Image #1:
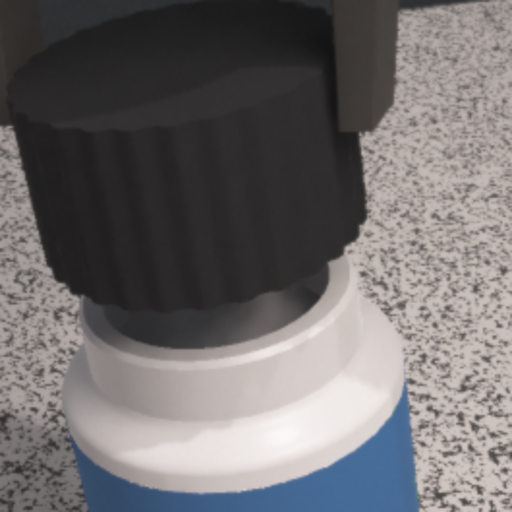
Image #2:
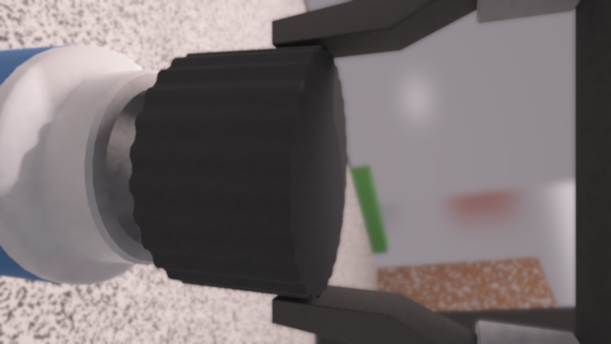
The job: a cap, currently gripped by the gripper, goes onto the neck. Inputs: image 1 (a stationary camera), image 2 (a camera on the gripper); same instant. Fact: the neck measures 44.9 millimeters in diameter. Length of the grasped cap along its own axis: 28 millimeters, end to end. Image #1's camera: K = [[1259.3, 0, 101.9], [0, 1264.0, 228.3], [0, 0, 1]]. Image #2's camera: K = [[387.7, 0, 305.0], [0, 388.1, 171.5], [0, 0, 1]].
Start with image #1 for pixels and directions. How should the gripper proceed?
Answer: It's lined up and straight, so push it straight on.
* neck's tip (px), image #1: (214, 284)
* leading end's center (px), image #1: (203, 224)
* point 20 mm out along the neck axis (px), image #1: (194, 172)
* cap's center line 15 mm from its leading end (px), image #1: (187, 137)
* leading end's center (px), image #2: (207, 169)
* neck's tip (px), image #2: (165, 167)
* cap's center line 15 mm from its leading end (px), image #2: (268, 170)
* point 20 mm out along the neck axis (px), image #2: (243, 170)
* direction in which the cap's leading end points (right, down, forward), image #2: [-0.96, -0.03, 0.27]
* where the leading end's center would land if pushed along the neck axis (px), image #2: (165, 167)
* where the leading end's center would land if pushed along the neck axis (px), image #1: (213, 284)
